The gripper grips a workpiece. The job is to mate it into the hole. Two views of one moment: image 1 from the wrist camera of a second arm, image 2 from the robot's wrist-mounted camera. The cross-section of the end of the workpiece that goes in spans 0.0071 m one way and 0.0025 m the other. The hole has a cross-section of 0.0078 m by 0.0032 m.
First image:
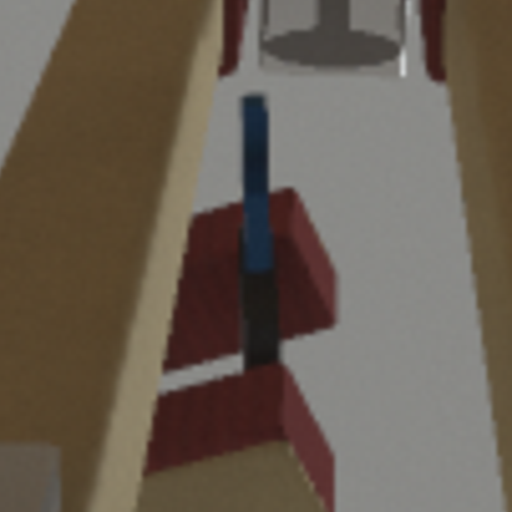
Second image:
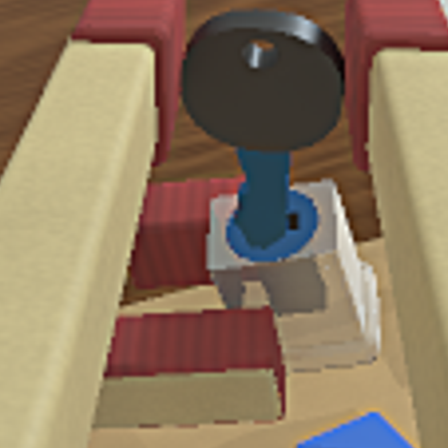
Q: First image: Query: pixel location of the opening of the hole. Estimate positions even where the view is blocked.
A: (332, 47)
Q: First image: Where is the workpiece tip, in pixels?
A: (253, 100)
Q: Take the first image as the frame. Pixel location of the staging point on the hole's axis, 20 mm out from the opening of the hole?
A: (327, 240)
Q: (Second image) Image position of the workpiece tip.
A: (258, 241)
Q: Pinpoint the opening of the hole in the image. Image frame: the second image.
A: (271, 224)
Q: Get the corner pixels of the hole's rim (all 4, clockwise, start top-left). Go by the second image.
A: (244, 220), (299, 211), (299, 229), (244, 237)
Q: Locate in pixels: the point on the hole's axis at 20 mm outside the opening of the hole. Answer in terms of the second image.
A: (234, 123)
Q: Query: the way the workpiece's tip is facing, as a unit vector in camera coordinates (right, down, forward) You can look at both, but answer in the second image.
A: [0.01, 0.76, 0.65]
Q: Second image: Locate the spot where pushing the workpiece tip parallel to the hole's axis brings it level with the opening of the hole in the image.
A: (269, 267)
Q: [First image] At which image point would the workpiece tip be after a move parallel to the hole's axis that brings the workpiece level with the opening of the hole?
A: (254, 46)
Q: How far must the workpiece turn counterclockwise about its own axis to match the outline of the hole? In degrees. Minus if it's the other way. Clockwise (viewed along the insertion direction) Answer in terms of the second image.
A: 6
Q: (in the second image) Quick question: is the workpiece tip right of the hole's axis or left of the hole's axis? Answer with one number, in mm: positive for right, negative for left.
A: -2.4
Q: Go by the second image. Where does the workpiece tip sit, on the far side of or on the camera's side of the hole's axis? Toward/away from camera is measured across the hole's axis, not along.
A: camera's side
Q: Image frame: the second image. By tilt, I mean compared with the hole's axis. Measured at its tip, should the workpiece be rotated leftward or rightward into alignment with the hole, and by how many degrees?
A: Rightward, 15°
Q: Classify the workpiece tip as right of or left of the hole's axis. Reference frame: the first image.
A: left
